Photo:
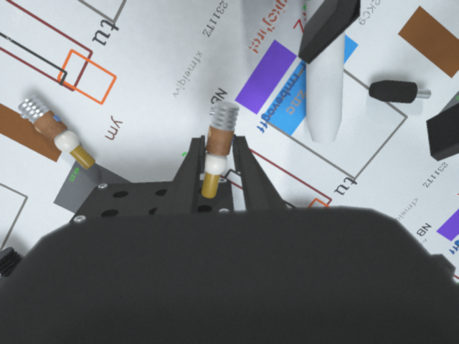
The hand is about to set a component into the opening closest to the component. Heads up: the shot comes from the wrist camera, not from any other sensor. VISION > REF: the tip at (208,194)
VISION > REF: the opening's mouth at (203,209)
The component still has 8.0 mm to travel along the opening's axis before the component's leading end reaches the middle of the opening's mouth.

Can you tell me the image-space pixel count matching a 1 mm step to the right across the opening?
1.9
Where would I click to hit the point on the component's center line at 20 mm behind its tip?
(215,159)
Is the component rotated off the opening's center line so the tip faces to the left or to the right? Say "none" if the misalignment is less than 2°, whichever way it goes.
left
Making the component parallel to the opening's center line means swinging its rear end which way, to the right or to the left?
left
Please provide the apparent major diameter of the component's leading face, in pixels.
13
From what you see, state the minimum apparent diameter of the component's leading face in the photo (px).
6
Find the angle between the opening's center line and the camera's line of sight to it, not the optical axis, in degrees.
61.2
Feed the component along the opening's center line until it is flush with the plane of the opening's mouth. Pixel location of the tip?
(209,208)
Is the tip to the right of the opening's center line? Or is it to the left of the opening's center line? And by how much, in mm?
2.7 mm right
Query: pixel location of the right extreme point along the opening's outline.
(212,208)
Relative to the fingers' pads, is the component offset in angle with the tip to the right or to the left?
left
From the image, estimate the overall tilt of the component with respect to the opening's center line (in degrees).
13.7
